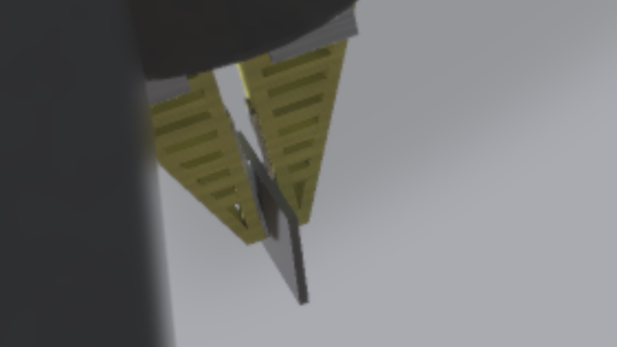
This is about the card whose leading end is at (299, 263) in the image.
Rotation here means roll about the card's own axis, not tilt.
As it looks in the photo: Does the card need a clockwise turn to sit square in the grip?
No
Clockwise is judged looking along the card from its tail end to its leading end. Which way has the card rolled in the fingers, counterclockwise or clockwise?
Counterclockwise
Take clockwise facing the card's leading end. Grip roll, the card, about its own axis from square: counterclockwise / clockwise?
Clockwise
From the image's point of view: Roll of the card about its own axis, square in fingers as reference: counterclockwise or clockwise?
Clockwise
